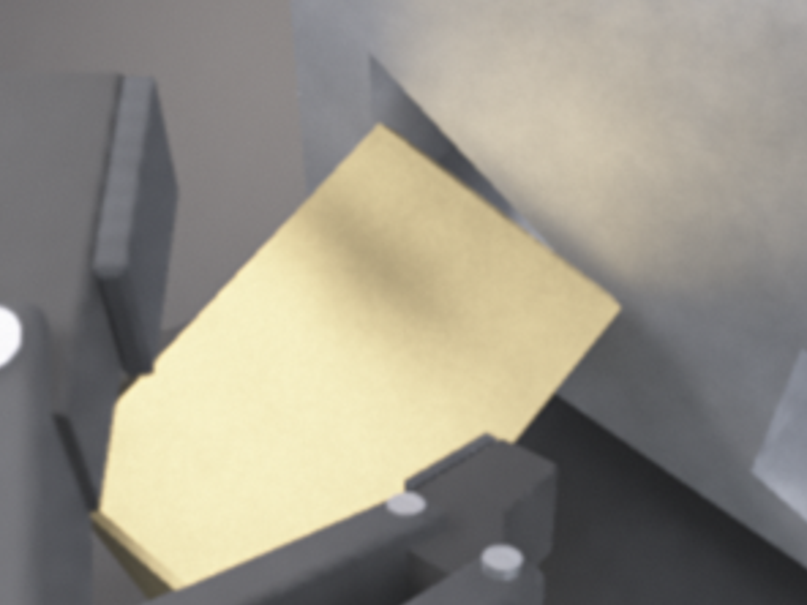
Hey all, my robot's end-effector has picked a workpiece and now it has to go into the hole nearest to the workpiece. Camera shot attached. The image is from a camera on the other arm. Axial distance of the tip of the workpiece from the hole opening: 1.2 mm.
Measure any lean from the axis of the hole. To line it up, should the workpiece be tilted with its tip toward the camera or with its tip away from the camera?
Tilt it 2.6° with its tip away from the camera.
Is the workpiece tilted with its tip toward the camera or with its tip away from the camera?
It's tilted 2.6° with its tip toward the camera.
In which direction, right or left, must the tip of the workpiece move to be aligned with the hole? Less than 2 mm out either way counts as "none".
Left
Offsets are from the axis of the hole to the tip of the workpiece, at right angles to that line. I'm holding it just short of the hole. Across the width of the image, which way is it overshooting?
To the right.
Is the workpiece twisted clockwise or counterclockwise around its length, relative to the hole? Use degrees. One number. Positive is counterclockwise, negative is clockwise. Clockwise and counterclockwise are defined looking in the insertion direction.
20.4
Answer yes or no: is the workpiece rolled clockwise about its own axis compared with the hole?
No
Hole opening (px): (443, 195)
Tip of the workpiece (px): (489, 242)
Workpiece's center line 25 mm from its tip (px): (385, 363)
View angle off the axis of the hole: 64.0°
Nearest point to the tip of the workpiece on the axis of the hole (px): (438, 200)
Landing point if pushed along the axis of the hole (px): (494, 236)
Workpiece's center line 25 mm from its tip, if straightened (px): (385, 359)
